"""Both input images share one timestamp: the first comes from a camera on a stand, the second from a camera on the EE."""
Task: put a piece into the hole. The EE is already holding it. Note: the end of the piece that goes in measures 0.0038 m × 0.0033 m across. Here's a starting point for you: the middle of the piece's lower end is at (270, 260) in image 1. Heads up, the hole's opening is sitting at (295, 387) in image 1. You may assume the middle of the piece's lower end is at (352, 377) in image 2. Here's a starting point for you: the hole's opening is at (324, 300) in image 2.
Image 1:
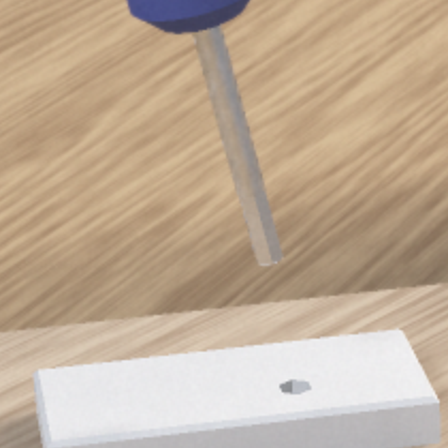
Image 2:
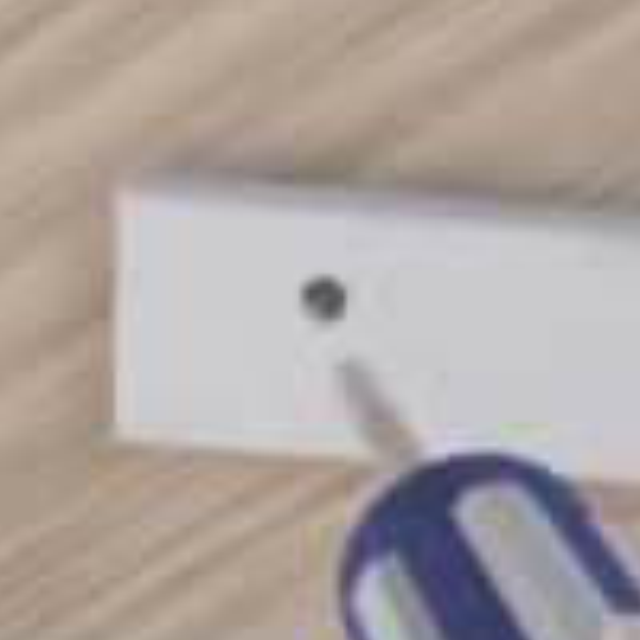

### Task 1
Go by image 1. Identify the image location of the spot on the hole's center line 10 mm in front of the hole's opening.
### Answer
(292, 318)
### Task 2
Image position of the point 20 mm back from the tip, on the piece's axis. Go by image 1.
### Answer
(231, 119)
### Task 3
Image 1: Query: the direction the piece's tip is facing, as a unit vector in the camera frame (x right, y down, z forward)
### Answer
[0.23, 0.86, 0.45]
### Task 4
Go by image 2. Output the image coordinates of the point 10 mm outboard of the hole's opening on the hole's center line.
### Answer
(322, 337)
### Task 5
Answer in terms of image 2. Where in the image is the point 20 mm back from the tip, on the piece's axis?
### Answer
(409, 475)
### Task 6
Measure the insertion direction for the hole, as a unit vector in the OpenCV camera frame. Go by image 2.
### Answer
[0.01, -0.52, 0.85]
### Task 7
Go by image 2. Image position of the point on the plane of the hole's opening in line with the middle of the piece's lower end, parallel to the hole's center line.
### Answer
(353, 306)
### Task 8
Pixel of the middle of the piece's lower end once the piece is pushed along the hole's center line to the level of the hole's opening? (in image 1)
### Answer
(276, 388)
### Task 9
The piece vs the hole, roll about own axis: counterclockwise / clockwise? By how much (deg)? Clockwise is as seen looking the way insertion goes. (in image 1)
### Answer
Can't tell exactly from this view: somewhere between 2° clockwise and 32° counterclockwise. A closer look or another angle would help.
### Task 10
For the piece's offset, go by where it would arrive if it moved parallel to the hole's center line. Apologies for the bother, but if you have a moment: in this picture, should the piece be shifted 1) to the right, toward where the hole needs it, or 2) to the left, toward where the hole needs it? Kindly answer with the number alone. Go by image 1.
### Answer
1
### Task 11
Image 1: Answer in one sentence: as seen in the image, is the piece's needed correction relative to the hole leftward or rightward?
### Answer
Its needed correction is rightward.
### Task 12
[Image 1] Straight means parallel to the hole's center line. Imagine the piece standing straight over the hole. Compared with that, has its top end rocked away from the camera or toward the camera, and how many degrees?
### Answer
Toward the camera, 2 degrees.
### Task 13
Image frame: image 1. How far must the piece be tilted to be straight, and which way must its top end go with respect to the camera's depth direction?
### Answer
2 degrees, top end away from the camera
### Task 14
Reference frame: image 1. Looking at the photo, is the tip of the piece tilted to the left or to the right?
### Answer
To the right.
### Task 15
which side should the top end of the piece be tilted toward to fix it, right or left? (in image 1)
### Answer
right
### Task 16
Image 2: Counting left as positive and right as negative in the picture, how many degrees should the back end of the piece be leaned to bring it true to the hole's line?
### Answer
12°
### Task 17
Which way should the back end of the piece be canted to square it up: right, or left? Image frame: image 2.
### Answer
It should be canted left.
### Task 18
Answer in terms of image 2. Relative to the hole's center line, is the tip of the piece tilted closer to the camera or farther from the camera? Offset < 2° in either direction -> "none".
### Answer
none
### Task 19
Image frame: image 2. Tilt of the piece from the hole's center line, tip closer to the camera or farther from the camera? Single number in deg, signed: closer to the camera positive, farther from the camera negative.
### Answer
1
